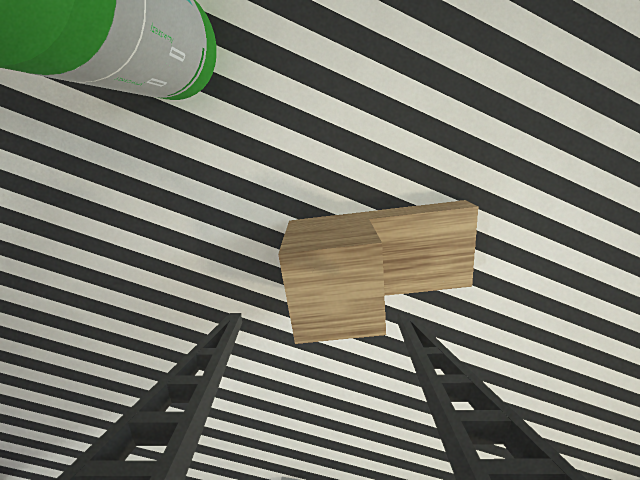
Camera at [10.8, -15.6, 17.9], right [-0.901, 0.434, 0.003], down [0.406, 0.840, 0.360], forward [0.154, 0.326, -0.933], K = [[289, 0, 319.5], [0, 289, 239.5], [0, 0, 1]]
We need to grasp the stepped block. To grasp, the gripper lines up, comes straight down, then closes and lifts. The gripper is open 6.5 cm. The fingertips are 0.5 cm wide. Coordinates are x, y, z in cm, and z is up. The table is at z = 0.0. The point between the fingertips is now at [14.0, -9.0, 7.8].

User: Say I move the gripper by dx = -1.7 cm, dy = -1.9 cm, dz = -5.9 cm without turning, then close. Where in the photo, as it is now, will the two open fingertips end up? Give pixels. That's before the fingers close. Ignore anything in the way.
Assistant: [275, 219] and [388, 218]

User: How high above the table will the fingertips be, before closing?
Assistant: 1.9 cm

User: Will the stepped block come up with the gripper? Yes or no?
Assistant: No

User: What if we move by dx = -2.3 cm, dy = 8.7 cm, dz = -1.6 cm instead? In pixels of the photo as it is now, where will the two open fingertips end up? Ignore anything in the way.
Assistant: [366, 402] and [483, 402]

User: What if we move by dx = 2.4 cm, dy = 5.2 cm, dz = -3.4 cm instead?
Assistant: [267, 363] and [375, 363]

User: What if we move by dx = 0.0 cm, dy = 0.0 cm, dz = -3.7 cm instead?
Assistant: [258, 275] and [380, 275]

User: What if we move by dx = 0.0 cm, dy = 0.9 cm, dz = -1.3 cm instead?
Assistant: [259, 314] and [397, 314]

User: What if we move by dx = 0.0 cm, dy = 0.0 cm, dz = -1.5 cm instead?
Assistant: [249, 298] and [389, 297]

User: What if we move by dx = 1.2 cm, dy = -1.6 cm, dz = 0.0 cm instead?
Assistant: [195, 298] and [356, 297]
